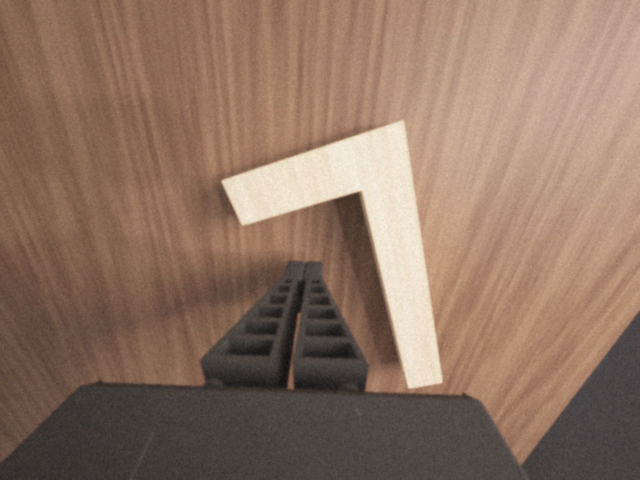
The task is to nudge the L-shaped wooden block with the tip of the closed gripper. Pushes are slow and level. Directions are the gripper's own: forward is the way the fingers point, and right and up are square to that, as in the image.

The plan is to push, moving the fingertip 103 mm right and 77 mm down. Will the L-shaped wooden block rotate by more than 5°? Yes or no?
Yes

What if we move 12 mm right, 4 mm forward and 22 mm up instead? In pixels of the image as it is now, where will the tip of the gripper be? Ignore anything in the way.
(327, 239)
